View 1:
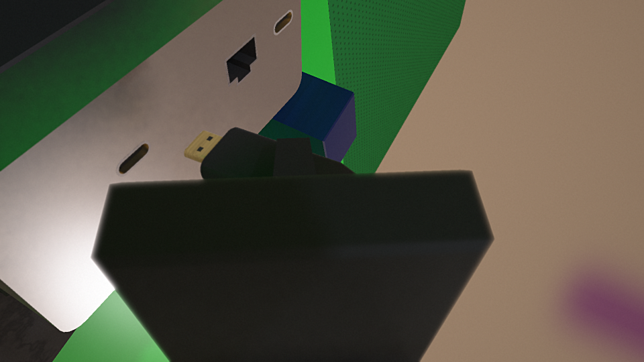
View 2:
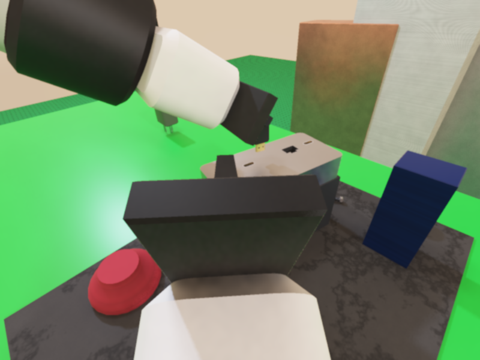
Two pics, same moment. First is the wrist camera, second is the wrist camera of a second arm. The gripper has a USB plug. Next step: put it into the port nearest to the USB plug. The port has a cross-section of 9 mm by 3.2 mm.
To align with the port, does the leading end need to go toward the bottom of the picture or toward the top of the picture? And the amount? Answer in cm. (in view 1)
0.9 cm down
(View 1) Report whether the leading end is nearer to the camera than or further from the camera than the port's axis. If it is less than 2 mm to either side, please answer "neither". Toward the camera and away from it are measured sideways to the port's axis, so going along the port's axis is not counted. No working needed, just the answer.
Further
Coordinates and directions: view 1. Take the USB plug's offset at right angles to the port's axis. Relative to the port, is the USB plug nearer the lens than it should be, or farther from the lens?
Farther
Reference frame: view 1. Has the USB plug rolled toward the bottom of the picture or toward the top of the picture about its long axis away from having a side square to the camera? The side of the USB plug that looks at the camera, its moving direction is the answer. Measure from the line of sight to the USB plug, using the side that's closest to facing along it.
Up
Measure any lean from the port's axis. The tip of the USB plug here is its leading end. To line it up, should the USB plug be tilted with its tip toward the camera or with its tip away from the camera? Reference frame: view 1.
Tilt it 2.9° with its tip toward the camera.
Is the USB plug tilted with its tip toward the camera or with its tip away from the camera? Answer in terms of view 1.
It's tilted 2.9° with its tip away from the camera.
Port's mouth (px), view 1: (134, 158)
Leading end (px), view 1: (194, 143)
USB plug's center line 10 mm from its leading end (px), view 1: (230, 156)
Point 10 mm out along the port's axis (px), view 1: (168, 176)
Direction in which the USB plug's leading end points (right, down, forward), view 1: [-0.89, -0.32, 0.33]
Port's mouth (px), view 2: (248, 164)
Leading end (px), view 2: (260, 150)
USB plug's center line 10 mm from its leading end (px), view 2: (260, 138)
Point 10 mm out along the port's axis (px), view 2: (248, 153)
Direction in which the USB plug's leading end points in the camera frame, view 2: [0.04, 0.86, 0.51]
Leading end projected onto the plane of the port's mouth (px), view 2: (260, 160)
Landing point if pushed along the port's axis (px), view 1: (166, 129)
